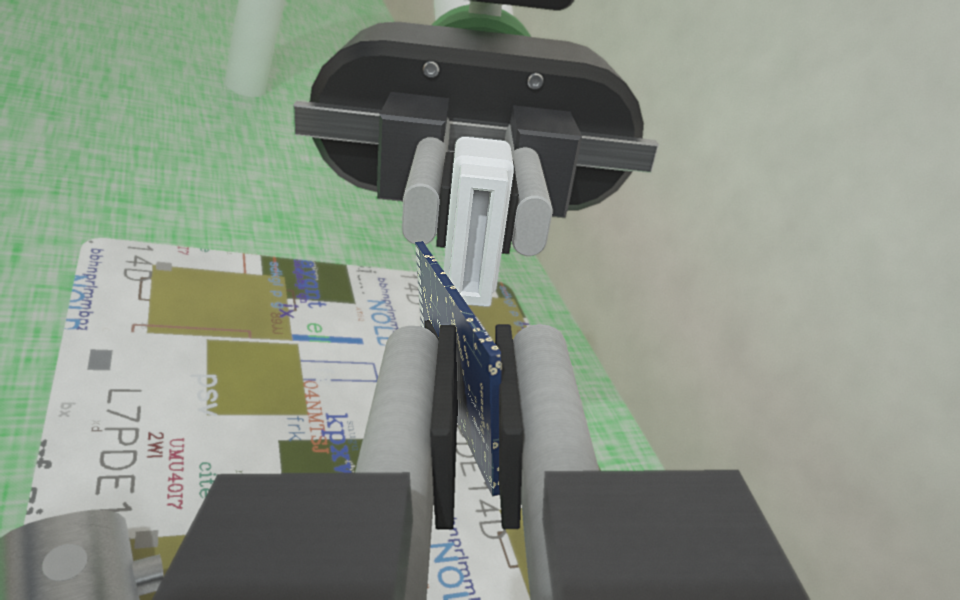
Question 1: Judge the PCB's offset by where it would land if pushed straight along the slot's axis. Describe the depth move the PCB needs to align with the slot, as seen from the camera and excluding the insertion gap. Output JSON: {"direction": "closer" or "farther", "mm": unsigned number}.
{"direction": "closer", "mm": 3.6}
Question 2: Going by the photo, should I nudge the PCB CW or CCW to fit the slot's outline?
Nudge it 7° CW.
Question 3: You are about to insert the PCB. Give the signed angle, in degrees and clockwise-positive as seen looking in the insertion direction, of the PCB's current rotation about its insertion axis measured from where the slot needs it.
-7°
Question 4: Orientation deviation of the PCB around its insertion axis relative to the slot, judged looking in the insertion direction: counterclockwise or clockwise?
counterclockwise
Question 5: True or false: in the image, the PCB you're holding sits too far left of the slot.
True
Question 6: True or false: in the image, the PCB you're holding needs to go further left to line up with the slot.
False
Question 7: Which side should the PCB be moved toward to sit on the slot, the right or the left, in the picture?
right
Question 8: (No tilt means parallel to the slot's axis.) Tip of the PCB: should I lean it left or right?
Right.
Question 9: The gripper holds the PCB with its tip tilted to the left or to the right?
The tip is tilted to the left.
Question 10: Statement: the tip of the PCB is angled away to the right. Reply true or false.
false
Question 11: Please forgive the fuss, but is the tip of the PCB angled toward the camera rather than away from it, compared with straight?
No
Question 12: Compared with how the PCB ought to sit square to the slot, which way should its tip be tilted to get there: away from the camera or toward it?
Toward it
